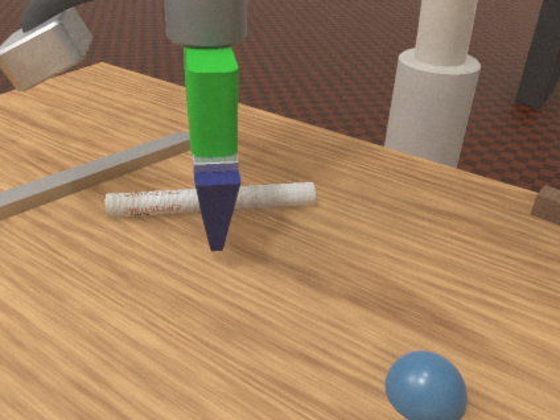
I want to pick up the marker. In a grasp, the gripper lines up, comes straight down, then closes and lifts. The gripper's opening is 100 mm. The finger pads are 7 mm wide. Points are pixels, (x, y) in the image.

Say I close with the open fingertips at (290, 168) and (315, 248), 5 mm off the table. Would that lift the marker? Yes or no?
Yes
